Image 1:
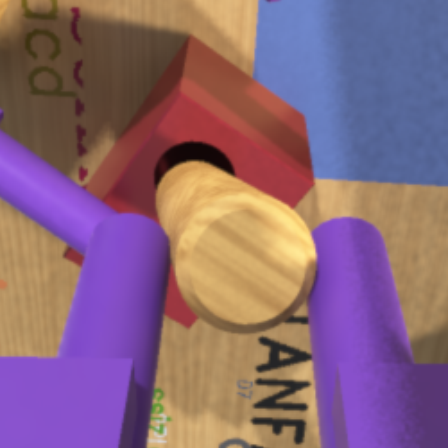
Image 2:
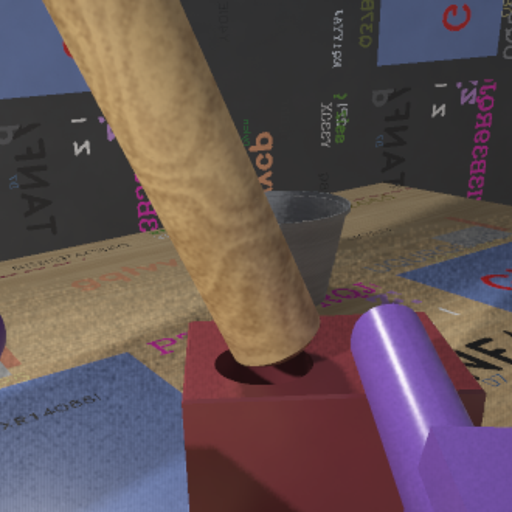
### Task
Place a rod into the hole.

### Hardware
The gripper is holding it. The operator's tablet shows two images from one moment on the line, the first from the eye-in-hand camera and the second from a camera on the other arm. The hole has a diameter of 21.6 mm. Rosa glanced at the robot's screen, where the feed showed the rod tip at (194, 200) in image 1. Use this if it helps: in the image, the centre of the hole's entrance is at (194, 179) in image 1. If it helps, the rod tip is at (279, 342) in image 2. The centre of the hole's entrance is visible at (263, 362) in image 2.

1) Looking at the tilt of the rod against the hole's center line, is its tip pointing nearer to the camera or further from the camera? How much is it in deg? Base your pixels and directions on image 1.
23° further
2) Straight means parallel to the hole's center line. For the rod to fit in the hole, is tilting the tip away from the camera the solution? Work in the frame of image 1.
No
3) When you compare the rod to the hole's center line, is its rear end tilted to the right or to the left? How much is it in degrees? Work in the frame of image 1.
5° right
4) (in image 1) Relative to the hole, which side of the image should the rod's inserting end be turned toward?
Right
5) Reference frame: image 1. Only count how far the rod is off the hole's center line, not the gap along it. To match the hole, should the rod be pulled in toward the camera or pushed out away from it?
Pulled in
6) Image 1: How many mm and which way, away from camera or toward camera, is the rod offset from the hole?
4.4 mm away from the camera.
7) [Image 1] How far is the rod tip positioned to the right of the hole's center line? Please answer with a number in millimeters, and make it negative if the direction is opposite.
0.6
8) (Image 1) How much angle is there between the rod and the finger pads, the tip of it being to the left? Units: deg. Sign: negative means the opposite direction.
7
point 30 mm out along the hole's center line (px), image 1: (187, 237)
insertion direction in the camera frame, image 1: [0.01, -0.57, 0.82]
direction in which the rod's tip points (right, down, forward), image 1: [-0.12, -0.21, 0.97]
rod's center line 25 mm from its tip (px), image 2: (232, 247)
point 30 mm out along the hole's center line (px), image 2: (261, 227)
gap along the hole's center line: 3.5 mm
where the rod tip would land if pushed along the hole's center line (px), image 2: (279, 356)
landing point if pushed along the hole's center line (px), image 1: (195, 194)
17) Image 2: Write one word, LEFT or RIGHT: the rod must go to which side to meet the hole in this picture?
LEFT
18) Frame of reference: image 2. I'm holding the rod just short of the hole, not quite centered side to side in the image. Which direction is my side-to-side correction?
Leftward.
